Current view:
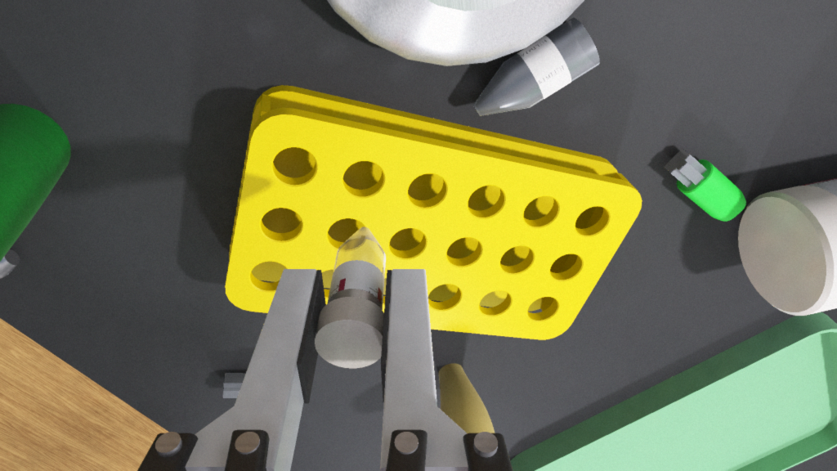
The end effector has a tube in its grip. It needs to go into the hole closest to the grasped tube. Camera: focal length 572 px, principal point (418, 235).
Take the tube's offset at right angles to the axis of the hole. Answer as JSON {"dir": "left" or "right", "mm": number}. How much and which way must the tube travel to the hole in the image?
{"dir": "right", "mm": 4}

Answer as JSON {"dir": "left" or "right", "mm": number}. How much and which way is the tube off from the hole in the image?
{"dir": "left", "mm": 4}

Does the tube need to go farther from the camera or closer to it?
Farther from the camera, by 4 mm.

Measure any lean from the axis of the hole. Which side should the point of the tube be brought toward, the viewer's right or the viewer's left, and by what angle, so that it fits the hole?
The viewer's left, 11°
